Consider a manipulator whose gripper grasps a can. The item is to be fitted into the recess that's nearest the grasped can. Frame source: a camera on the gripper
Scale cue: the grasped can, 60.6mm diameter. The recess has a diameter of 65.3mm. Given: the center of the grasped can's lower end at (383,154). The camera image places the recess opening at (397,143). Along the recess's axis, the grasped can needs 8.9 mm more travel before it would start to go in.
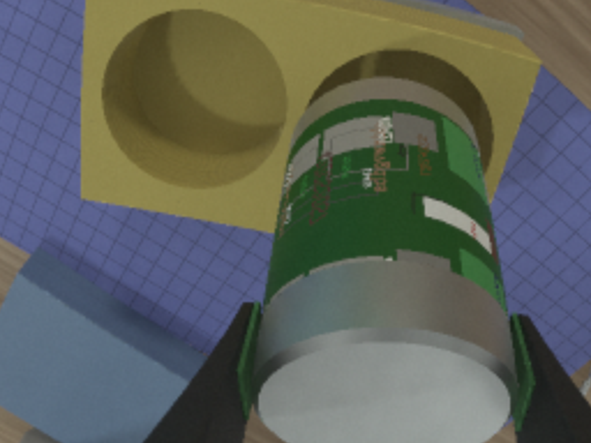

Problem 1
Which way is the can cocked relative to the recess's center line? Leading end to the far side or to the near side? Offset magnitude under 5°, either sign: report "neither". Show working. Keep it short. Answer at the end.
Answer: Leading end at (383,154)
50 mm back along its center line: (384,268)
If it were straight, that would be at (386,230)
The difference has a component of 41.4 px to the far side
At about 3.29 px/mm, that's 41.4 / 3.29 = 12.6 mm
Its back end leans asin(12.6 / 50) = 15° that way, so its leading end points to the near side
So: Near side

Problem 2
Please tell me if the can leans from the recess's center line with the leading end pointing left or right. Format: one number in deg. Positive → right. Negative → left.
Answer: 1

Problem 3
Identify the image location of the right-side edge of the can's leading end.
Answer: (471,152)

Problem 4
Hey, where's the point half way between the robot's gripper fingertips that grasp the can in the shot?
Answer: (385,330)

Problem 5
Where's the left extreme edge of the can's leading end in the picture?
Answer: (297,159)

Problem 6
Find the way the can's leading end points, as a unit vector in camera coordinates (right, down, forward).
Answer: [0.05, -0.81, 0.59]

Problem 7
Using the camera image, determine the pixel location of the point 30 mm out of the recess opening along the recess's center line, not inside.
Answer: (400,180)

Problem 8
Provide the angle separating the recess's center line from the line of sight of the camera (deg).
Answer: 21°

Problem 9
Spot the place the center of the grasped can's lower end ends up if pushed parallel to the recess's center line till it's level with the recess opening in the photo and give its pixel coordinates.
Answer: (383,144)
